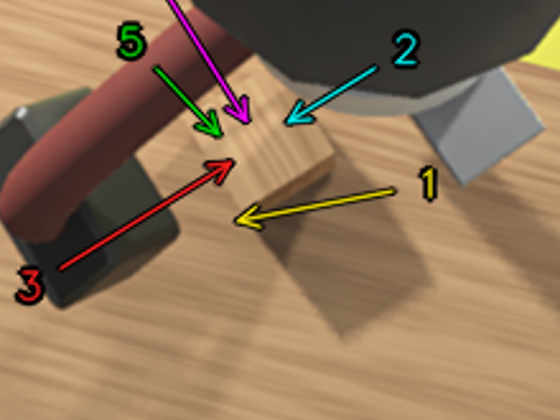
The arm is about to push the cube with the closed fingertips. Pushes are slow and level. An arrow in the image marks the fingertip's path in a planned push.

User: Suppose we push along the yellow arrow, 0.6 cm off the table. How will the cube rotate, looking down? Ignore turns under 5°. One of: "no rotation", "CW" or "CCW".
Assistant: CW
